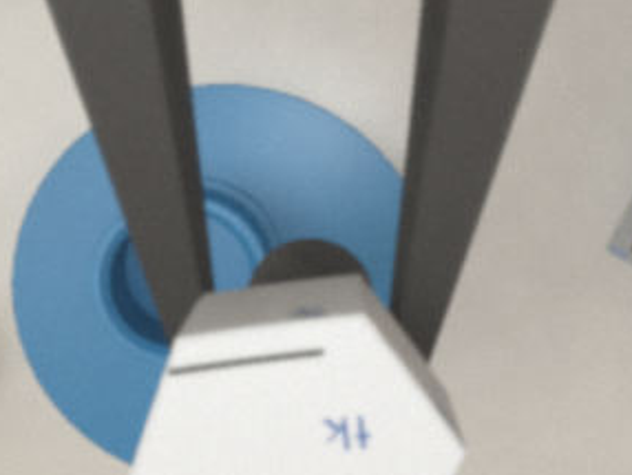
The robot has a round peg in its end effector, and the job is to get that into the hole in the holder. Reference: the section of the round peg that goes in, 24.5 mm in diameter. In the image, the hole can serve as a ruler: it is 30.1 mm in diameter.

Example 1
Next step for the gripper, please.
Swing the round peg's back end 2° up in the image, pivoting on its leading end. Shift the round peg 27.1 mm left. Then guide it straight in.

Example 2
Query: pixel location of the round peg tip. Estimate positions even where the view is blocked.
(310, 297)

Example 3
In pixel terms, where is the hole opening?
(178, 282)

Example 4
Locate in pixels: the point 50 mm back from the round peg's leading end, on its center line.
(301, 383)

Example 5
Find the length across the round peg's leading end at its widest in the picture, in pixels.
126 px

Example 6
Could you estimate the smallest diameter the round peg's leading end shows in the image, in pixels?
117 px

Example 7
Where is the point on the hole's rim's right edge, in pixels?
(251, 280)

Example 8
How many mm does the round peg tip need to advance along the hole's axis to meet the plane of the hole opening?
Can't tell exactly when looking along the axis: probably 0 to 12 mm. A look from the side would help.

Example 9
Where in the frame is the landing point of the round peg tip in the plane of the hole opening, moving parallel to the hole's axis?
(310, 288)

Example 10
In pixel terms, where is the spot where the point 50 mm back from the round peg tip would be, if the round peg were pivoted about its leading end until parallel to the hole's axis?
(310, 371)
